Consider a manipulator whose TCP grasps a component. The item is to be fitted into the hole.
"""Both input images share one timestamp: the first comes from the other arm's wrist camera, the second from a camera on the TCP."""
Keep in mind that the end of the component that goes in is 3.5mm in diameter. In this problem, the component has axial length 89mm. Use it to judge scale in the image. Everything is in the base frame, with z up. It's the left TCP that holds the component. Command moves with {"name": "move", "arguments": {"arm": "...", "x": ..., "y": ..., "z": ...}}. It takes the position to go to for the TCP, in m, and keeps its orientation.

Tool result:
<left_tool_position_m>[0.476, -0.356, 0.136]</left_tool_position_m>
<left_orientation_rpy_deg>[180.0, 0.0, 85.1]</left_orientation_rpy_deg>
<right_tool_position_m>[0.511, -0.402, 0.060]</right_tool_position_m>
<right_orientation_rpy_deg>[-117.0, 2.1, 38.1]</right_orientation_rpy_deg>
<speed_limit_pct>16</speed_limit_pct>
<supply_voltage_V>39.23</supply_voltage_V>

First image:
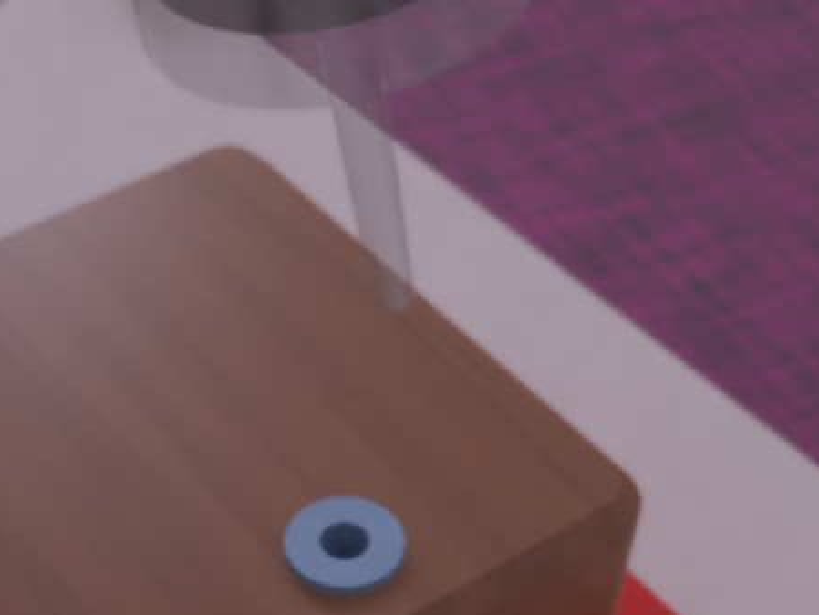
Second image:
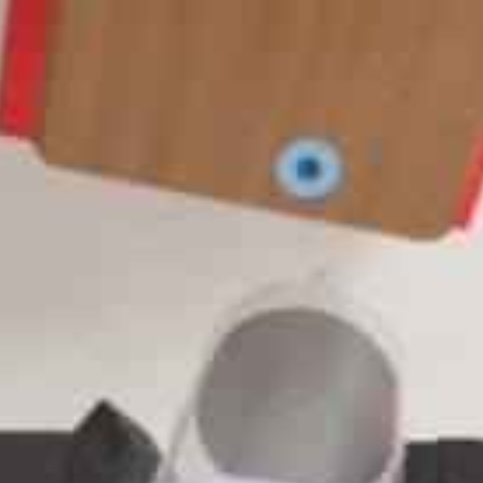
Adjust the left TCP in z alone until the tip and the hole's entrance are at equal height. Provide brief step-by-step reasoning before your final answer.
Now at [0.476, -0.356, 0.136]
Move by [0.000, 0.000, -0.025]
x: 0.476 + 0.000 = 0.476
y: -0.356 + 0.000 = -0.356
z: 0.136 - 0.025 = 0.111
Answer: {"name": "move", "arguments": {"arm": "left", "x": 0.476, "y": -0.356, "z": 0.111}}
